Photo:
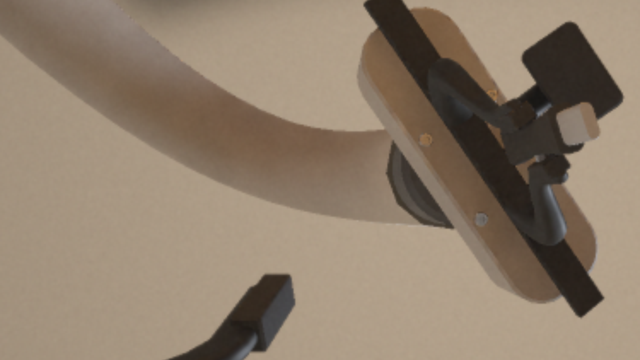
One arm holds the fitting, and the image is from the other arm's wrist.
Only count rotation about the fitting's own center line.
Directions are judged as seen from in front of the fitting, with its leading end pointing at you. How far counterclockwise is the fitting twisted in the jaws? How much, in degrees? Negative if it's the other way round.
-16
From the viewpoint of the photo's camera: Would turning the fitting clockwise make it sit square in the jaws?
No
